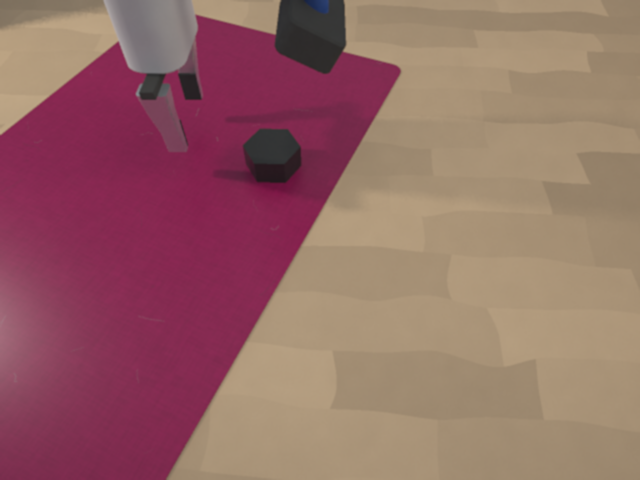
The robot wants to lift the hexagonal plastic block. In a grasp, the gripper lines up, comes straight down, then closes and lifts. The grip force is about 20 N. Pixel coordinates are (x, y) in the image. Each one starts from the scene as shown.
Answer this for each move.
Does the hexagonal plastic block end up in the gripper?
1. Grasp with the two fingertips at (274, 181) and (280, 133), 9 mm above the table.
Yes.
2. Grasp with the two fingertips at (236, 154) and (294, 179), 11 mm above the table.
Yes.
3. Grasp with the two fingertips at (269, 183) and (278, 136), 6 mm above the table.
Yes.
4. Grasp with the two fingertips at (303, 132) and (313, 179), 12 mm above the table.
No.
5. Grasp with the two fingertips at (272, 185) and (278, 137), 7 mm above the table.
Yes.
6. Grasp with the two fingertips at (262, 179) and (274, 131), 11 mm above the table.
Yes.
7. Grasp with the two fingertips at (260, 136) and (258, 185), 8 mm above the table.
Yes.
